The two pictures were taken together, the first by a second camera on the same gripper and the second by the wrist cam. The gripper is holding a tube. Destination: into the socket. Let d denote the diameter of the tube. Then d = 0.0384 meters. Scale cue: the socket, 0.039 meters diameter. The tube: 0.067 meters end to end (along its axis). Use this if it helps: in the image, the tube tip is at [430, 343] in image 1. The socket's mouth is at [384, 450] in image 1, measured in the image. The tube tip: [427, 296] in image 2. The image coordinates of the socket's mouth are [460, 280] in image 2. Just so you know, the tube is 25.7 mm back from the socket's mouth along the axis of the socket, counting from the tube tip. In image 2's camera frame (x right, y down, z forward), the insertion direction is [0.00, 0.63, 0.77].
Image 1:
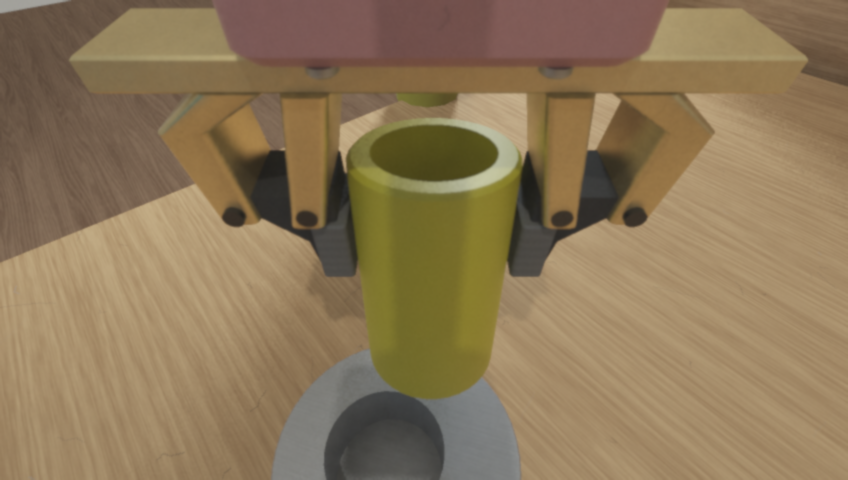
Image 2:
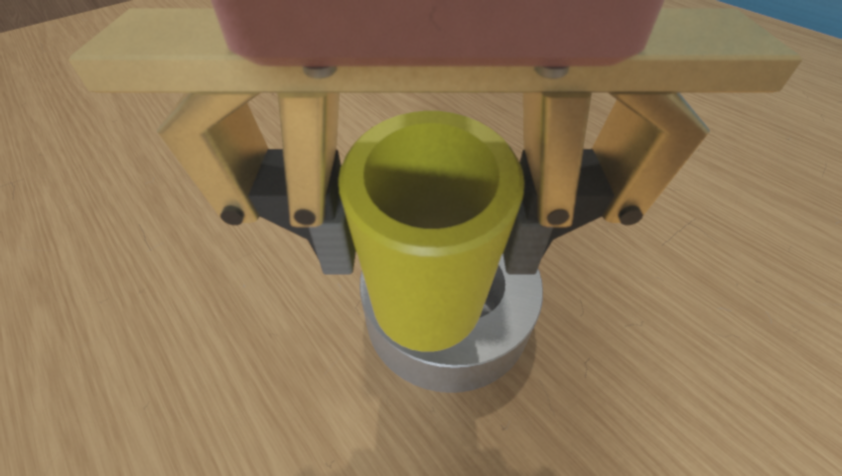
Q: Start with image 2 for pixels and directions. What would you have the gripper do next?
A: Tilt the tube's top 9° further from the camera, pivoting on its bottom. Shift the tube 12.1 mm to the right and 25.3 mm further from the camera. Then guide it straight in.
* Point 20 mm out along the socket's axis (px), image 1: [379, 428]
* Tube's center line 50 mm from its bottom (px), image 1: [432, 213]
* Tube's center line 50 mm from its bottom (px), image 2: [429, 216]
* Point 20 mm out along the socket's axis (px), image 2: [464, 252]
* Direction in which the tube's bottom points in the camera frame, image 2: [0.00, 0.51, 0.86]
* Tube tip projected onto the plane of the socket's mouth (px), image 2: [426, 330]
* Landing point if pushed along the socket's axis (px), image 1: [429, 379]
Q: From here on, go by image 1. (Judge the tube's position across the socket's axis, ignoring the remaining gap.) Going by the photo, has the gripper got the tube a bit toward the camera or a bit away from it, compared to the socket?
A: A bit away from the camera, 22.2 mm.
